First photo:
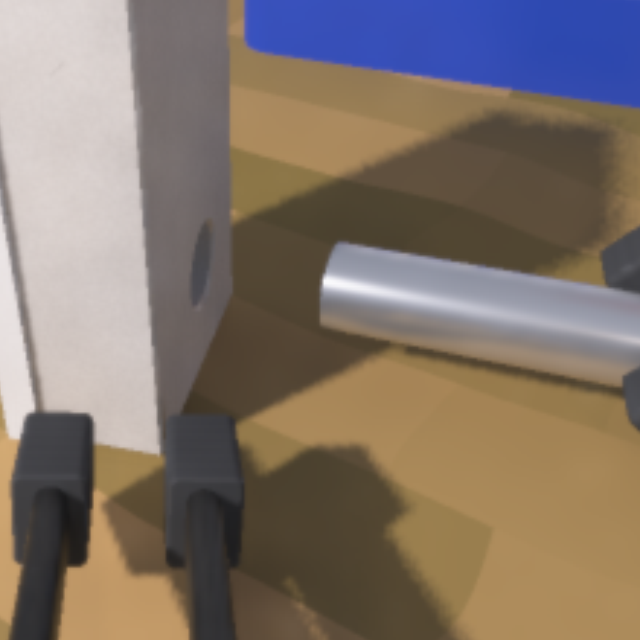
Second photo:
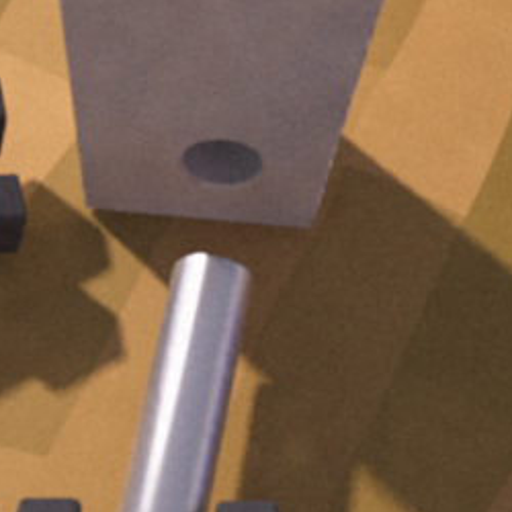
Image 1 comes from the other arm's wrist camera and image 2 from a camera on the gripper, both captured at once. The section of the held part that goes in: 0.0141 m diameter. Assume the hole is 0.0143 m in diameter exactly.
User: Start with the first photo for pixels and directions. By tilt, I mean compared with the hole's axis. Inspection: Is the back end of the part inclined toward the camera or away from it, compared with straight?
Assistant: The back end is inclined 6° toward the camera.
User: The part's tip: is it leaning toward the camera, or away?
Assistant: away
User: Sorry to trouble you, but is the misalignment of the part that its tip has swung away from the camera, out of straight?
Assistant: Yes
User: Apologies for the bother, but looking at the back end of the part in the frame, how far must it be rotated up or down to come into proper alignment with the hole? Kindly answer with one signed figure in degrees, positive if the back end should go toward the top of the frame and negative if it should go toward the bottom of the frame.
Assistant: +3°
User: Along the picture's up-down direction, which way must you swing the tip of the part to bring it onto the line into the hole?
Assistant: Downward
